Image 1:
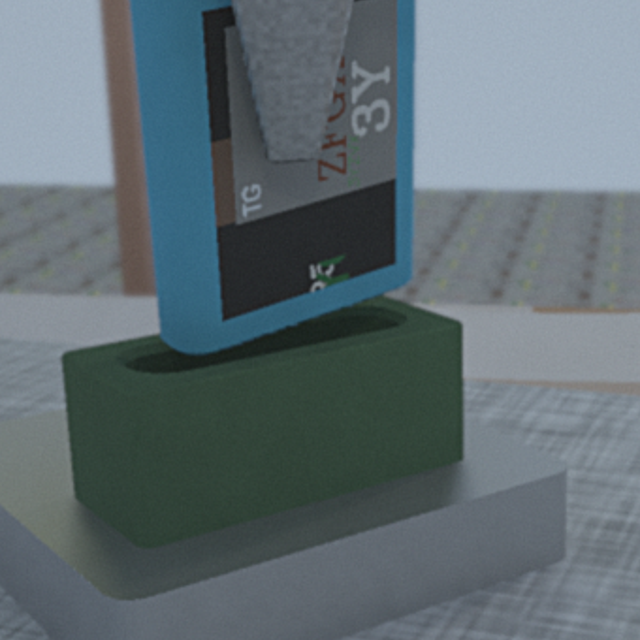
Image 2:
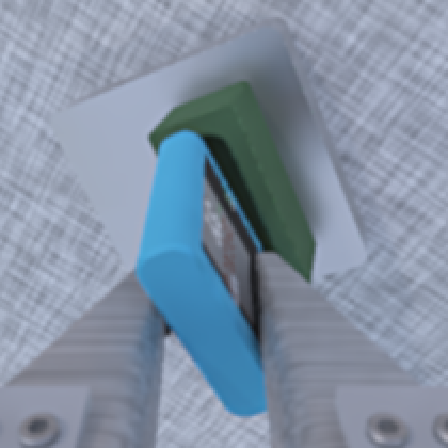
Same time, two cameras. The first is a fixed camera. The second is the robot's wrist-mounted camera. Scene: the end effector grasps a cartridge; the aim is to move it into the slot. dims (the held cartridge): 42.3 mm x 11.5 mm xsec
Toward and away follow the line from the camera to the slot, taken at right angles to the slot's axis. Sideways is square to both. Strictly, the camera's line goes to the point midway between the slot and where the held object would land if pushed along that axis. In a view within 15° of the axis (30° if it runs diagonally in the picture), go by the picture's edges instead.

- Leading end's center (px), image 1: (291, 307)
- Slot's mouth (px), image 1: (267, 336)
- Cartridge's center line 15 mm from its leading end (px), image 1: (288, 215)
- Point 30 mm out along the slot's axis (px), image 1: (257, 132)
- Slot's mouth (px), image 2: (231, 213)
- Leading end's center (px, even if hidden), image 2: (212, 202)
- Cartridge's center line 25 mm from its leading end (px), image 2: (212, 254)
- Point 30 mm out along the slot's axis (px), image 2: (205, 274)
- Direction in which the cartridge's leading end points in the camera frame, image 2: [0.00, -0.44, 0.90]
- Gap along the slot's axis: 0.003 m
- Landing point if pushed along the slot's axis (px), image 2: (214, 197)
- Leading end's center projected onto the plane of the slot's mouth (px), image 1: (292, 327)

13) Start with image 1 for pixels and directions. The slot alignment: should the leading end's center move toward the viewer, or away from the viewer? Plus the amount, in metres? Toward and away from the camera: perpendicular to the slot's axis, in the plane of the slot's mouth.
Toward, 0.005 m

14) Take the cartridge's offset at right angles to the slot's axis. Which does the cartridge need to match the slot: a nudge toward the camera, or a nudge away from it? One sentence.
It needs a nudge toward the camera.

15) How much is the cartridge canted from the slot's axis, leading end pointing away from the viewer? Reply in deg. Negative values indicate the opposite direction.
12.5

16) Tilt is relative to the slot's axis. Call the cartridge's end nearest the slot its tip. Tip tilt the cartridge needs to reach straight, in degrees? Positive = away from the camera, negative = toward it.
-12.5°

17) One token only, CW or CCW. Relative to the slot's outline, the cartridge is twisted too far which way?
CCW

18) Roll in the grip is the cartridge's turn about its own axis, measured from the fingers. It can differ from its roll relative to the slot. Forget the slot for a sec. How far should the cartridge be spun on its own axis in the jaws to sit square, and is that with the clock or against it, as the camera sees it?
26.9 degrees with the clock

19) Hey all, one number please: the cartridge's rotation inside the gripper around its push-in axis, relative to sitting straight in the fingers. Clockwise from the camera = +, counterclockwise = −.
-26.9°

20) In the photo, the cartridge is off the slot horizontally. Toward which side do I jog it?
The left side

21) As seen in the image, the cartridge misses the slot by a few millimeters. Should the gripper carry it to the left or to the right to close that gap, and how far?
To the left, 4 mm
